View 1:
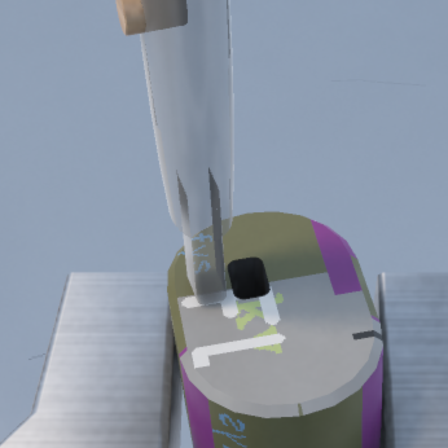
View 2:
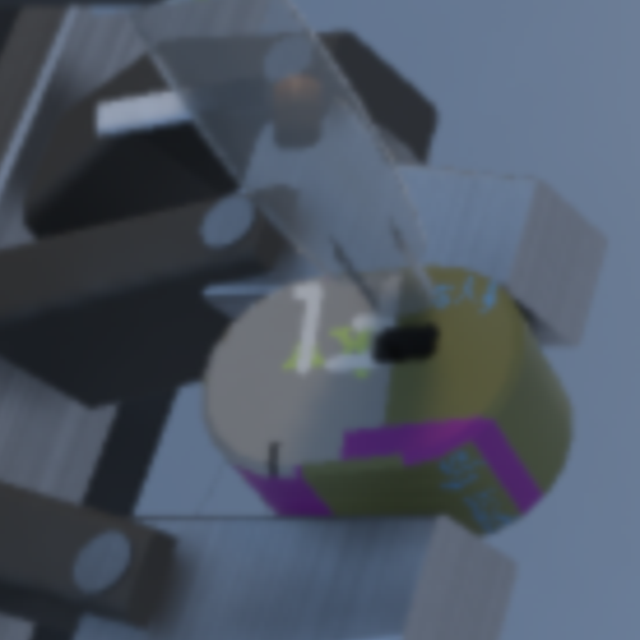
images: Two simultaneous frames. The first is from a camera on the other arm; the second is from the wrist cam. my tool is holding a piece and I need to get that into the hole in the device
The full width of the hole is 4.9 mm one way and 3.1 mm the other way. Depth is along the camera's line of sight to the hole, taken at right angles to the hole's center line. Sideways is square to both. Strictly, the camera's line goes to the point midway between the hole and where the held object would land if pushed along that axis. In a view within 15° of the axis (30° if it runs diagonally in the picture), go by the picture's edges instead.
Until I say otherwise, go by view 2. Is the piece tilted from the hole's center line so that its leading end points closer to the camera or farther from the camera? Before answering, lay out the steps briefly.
If it were straight, the piece would be seen about 32° from end-on
It's seen about 30° from end-on
Its tail end leans 32 - 30 = 2° closer to the camera, so its leading end points farther from the camera
Answer: farther

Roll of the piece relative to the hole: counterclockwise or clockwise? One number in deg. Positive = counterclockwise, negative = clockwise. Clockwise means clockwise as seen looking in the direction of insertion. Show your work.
Across its leading end, its midline runs from [376, 305] to [434, 294]
Matched to the hole, that would run from [376, 302] to [434, 297]
So it's rolled about 7° counterclockwise
Answer: 7

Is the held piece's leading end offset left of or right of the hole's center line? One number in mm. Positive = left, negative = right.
-1.7

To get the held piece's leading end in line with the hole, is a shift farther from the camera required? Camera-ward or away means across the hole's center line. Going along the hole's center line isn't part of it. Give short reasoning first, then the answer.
View 2: leading end at [405, 300], hole at [405, 343]
View 1: leading end at [206, 286], hole at [248, 277]
Let g be the gap along the axis, d the offset away from view 2's camera, and s the offset to the right in view 2
s ≈ 1.7 mm
In view 2 it looks 2.8 mm out along the axis: 0.52 g + 0.85 d - 0.01 s = 2.8
In view 1 it looks -0.4 mm out along the axis: 0.72 g - 0.45 d + 0.53 s = -0.4
Solving: g = 0.2 mm, d = 3.2 mm
Answer: no

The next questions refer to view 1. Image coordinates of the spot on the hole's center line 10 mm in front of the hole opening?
[240, 185]

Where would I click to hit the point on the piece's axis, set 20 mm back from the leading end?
[189, 82]

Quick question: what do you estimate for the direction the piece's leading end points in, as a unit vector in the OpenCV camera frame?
[0.02, 0.69, 0.72]

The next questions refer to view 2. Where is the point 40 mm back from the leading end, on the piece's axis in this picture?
[230, 41]

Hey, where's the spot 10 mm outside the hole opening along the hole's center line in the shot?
[365, 285]

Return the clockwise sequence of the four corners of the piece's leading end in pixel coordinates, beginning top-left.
[376, 291], [433, 279], [434, 309], [376, 320]

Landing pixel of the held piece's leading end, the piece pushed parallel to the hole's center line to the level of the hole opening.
[405, 301]

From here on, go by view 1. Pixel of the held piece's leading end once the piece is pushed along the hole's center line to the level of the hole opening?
[207, 288]

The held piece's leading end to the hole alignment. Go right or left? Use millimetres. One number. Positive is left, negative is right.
-3.5

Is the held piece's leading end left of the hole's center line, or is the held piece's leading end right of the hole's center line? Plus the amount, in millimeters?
left, 3.5 mm
